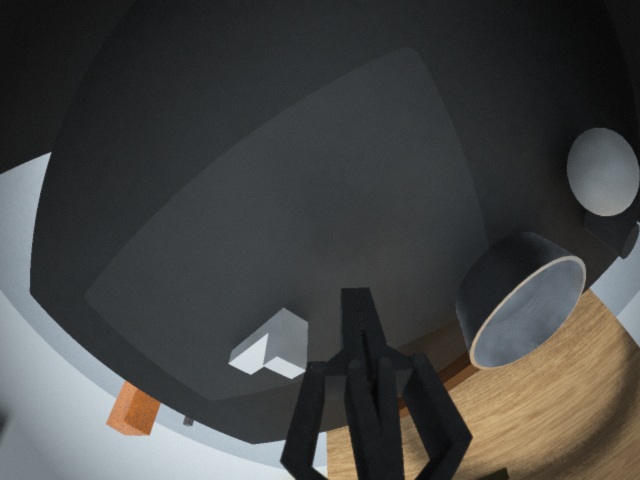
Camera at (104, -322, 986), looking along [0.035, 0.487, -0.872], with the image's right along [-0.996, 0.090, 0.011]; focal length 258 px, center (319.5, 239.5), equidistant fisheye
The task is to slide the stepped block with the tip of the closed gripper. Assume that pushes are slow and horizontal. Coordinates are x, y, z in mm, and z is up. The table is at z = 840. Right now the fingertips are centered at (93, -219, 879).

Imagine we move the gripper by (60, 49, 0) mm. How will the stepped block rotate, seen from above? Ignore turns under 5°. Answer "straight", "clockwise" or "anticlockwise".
anticlockwise

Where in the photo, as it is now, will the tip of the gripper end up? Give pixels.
(270, 356)

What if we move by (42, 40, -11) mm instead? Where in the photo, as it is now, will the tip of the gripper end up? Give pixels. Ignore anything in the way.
(293, 337)

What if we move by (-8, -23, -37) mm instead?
(359, 236)

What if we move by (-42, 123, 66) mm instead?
(411, 456)

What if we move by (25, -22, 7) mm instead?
(306, 284)

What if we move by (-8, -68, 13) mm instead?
(374, 196)

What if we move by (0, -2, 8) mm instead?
(355, 311)

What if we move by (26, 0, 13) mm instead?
(308, 322)

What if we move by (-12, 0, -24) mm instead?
(367, 276)
